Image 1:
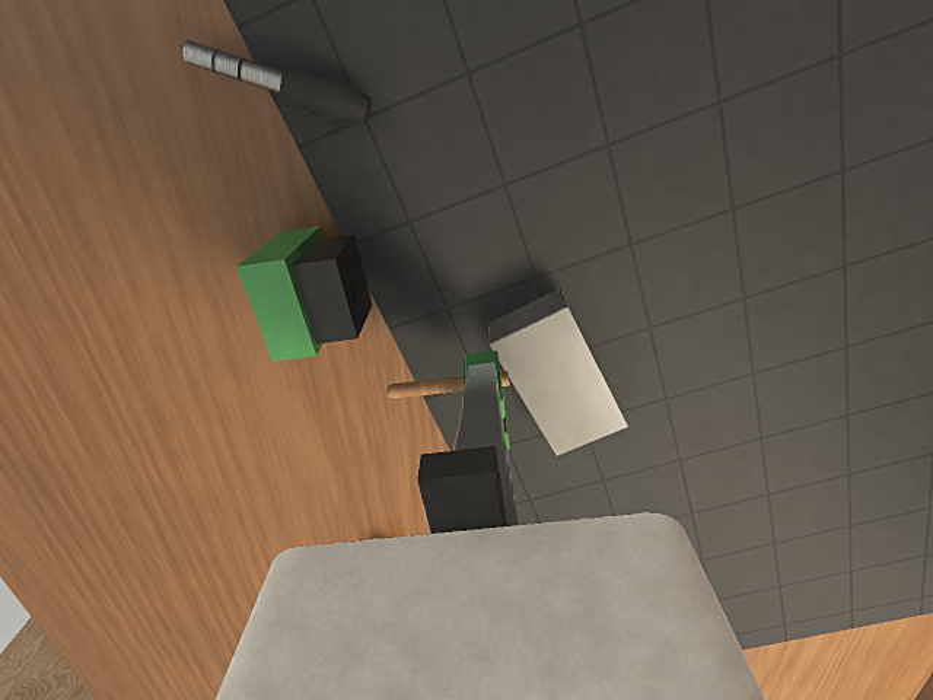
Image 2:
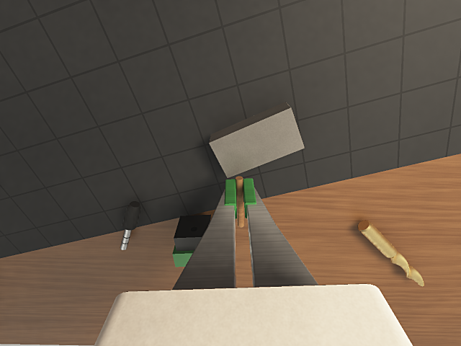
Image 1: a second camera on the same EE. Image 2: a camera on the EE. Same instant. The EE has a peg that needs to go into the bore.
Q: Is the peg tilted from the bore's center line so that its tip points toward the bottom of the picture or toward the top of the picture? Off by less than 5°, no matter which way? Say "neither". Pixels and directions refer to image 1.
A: neither

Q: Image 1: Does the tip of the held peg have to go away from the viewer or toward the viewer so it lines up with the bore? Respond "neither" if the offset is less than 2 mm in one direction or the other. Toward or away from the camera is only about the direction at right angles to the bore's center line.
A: toward

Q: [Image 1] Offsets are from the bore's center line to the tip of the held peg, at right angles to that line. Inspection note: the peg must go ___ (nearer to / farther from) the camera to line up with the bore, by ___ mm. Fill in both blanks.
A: Nearer to, 14.4 mm
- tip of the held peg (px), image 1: (386, 391)
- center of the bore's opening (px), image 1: (354, 292)
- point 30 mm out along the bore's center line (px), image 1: (444, 280)
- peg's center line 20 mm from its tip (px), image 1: (441, 385)
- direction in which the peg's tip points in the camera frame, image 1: [-0.99, 0.11, 0.08]
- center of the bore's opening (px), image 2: (194, 229)
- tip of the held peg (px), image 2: (241, 226)
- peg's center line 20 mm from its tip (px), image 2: (240, 205)
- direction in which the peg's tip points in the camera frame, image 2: [0.05, 0.88, 0.47]
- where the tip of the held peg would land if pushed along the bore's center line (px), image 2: (241, 229)
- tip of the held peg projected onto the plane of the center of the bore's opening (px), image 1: (379, 392)

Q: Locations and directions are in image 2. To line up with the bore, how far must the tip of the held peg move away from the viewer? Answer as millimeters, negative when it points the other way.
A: 7.3

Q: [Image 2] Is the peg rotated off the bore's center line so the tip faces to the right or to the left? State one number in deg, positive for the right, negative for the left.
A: -1

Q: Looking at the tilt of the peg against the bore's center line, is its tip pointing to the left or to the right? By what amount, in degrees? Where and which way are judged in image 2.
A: 1° left
